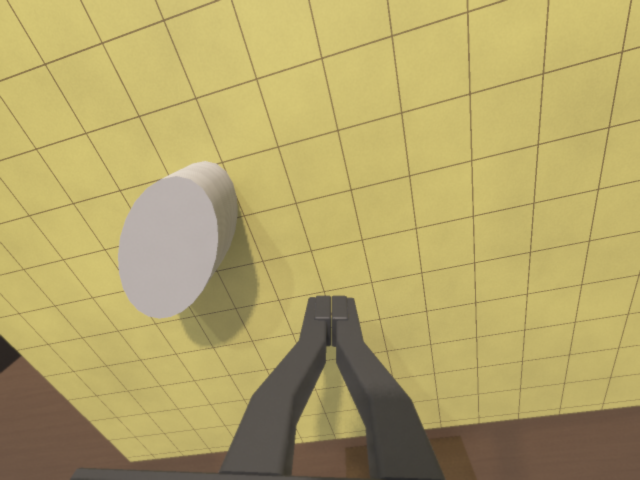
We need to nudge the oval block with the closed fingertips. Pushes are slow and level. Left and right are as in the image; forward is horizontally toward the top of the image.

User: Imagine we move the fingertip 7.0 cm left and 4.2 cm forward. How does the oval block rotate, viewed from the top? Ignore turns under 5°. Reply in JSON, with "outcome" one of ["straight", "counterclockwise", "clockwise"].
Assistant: {"outcome": "counterclockwise"}
